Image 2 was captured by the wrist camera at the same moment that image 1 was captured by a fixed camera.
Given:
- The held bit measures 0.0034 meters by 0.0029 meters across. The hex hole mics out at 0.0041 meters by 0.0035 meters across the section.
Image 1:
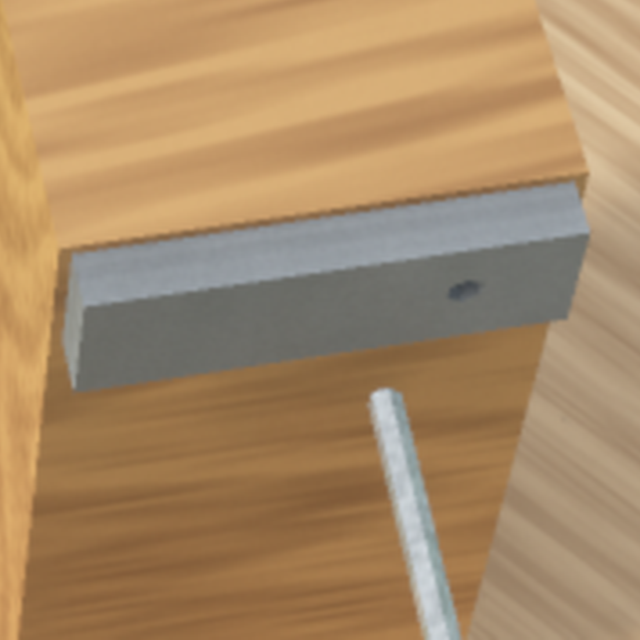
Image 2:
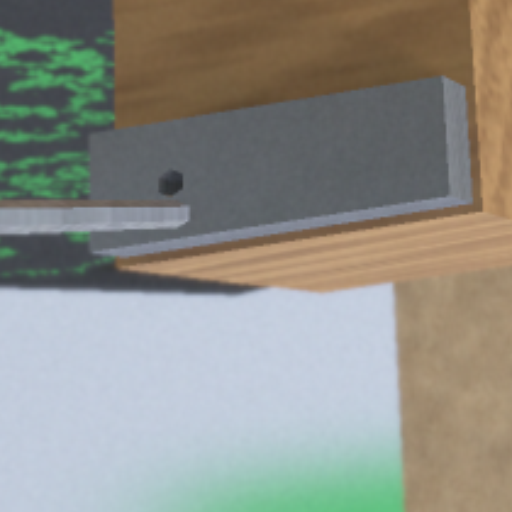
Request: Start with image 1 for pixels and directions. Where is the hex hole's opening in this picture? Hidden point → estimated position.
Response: [465, 291]
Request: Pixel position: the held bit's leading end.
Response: [384, 397]
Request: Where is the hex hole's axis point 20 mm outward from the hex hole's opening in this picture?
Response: [517, 469]
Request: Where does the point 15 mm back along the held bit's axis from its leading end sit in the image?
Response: [415, 524]
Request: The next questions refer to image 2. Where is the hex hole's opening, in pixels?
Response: [170, 183]
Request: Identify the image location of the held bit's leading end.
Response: [177, 213]
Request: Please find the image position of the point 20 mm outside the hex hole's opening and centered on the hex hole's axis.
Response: [40, 153]
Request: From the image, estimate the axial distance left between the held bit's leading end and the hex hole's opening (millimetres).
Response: 14.7
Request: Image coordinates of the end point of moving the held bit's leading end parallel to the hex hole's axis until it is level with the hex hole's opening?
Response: [262, 230]
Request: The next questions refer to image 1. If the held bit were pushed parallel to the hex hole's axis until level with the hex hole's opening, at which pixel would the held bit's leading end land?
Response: [348, 265]
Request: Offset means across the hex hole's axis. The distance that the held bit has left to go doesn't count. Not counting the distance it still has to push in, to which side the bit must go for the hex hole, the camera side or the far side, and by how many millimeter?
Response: To the far side, 11.5 mm.
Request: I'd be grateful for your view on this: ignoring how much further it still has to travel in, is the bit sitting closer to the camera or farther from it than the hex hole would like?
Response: closer
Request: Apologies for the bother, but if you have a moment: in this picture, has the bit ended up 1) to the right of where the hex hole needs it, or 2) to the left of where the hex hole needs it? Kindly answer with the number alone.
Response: 2
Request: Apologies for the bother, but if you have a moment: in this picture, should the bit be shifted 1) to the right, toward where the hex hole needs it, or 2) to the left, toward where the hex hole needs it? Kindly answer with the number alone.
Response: 1
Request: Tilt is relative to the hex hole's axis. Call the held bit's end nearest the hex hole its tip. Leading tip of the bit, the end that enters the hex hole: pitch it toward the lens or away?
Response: Toward the lens
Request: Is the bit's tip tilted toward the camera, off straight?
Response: No.
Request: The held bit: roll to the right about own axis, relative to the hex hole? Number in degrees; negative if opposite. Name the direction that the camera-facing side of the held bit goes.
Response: 7
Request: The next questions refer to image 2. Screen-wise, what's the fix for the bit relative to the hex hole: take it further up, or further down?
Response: Take it further up on the screen.
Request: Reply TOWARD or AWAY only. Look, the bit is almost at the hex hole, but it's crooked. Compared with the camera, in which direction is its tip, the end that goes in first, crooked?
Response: AWAY
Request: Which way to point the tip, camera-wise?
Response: Toward the camera.
